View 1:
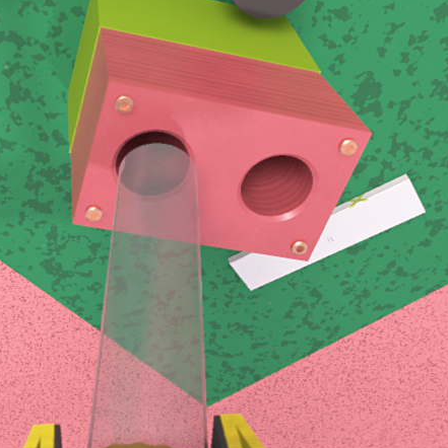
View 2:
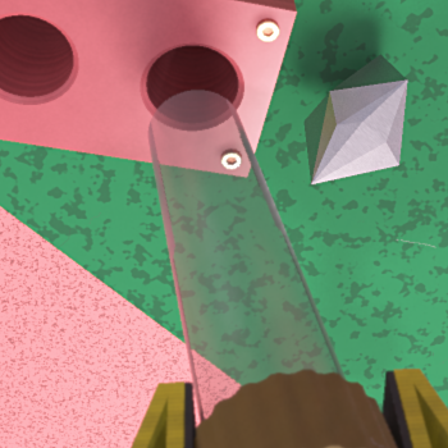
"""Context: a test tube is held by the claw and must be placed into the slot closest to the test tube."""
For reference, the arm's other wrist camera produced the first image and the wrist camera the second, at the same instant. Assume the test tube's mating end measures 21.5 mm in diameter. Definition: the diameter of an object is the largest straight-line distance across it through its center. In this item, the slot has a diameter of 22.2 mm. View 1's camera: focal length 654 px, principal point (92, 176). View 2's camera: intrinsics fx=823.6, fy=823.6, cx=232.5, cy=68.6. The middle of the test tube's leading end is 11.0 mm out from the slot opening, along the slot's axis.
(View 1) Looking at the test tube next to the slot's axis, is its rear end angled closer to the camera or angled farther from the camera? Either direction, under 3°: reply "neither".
Farther
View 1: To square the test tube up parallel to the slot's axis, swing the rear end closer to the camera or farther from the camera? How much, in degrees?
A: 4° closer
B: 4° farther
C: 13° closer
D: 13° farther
A
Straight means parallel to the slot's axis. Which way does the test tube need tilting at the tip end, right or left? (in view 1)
Left
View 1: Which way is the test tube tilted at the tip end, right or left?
Right
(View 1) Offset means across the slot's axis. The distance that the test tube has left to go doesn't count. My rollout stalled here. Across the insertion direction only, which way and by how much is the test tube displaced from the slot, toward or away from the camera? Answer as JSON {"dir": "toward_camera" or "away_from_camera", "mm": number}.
{"dir": "toward_camera", "mm": 4.3}
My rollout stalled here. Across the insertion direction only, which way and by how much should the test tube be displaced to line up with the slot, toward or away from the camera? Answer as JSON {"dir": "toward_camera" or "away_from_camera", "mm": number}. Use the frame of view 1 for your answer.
{"dir": "away_from_camera", "mm": 4.3}
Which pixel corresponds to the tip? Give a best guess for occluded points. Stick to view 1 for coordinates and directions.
(157, 173)
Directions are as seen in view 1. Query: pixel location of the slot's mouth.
(153, 166)
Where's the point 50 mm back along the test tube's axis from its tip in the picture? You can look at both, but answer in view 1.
(152, 312)
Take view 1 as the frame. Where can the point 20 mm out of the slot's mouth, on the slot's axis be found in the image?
(162, 204)
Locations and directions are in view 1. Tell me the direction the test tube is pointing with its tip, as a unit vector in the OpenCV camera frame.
[0.10, -0.61, 0.79]
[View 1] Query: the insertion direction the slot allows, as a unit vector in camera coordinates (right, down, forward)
[-0.04, -0.52, 0.85]
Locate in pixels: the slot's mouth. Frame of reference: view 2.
(192, 88)
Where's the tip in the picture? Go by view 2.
(194, 130)
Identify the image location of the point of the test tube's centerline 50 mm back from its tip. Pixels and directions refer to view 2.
(234, 266)
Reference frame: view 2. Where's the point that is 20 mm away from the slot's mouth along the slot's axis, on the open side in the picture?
(192, 138)
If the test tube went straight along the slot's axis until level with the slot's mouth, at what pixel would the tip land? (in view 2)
(194, 103)
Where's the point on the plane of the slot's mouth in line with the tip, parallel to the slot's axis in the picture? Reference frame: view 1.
(152, 153)
